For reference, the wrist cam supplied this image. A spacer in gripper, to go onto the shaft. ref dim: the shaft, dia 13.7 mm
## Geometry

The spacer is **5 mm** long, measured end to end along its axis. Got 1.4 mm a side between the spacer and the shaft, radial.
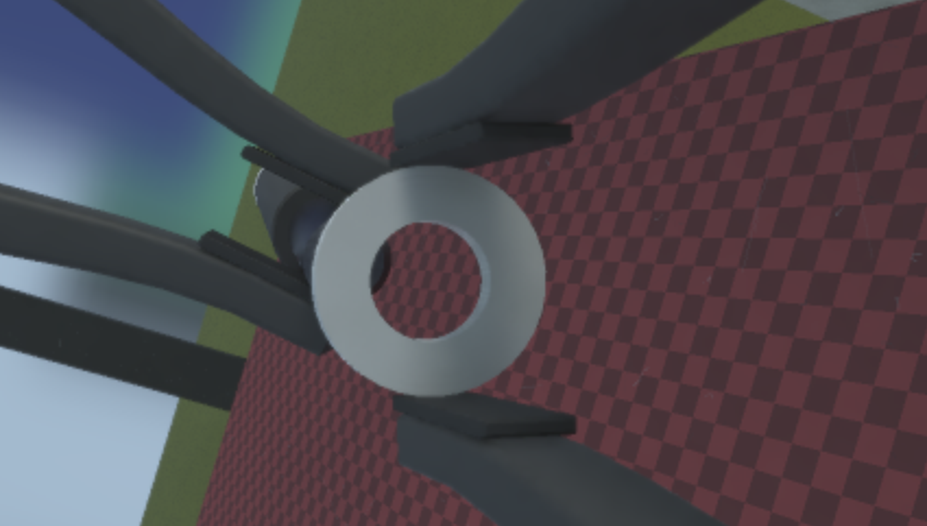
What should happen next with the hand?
Swing the spacer's tail end 9.9° down in the image, pivoting on its leading end. Shift the spacer 9 mm left. Then guide it straight on.

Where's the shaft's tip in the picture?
[348, 261]

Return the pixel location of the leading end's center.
[422, 281]

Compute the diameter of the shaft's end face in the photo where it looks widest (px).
72 px

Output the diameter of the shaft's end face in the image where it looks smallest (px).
70 px

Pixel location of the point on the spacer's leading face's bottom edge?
[423, 392]

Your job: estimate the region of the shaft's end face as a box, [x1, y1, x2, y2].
[312, 226, 384, 296]

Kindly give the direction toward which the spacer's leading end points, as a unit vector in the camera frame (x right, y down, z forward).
[0.00, 0.00, 1.00]

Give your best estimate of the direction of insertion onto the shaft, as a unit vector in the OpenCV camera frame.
[0.01, -0.17, 0.98]

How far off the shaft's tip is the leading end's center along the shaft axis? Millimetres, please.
Unclear when looking along the axis: about 4 to 21 mm. A side view would settle it.

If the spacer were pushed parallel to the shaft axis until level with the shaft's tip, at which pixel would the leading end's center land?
[407, 267]
